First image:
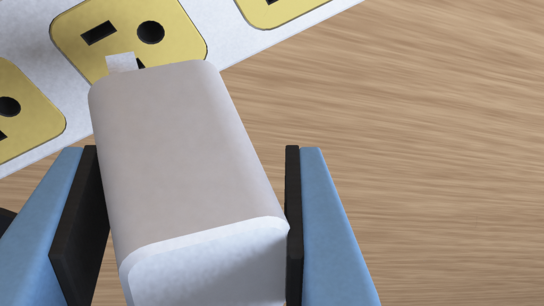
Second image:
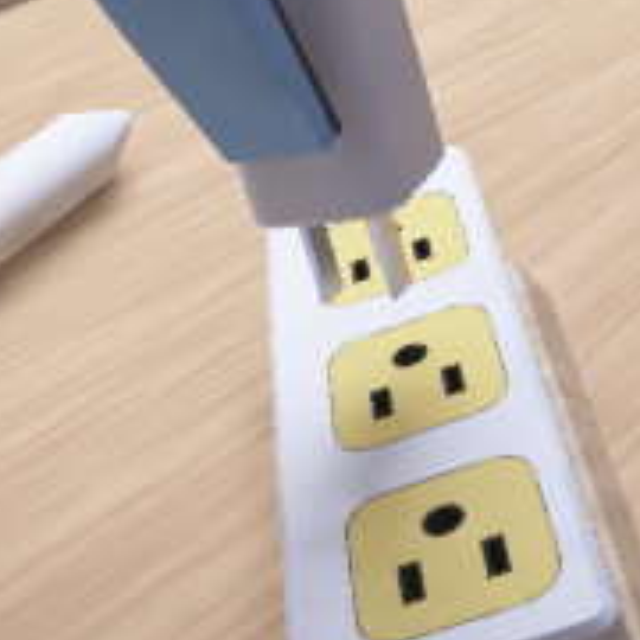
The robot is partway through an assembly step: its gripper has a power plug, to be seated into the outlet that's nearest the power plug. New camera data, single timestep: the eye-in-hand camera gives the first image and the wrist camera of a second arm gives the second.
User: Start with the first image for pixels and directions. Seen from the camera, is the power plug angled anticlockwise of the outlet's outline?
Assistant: No
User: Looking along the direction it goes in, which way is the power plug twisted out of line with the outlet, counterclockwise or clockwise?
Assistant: It's twisted 25.2° clockwise out of line.
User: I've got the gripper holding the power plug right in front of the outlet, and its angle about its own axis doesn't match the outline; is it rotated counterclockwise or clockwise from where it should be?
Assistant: It's rotated 25.2° clockwise from where it should be.
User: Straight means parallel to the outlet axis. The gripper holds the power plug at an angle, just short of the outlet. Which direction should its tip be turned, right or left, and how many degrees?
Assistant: Right, 9.4 degrees
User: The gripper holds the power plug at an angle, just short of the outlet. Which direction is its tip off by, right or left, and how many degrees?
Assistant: Left, 9.4 degrees
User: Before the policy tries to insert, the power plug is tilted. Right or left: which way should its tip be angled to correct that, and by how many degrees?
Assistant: Right, 9.4 degrees
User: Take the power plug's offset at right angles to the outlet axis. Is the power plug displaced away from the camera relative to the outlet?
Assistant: No
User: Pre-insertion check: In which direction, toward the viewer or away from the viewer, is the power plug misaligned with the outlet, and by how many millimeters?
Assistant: Toward the viewer, 2.3 mm
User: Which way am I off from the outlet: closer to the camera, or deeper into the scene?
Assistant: Closer to the camera.
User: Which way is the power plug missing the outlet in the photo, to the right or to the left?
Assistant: It's missing it to the right.
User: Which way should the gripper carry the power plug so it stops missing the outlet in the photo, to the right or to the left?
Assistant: It should carry it to the left.
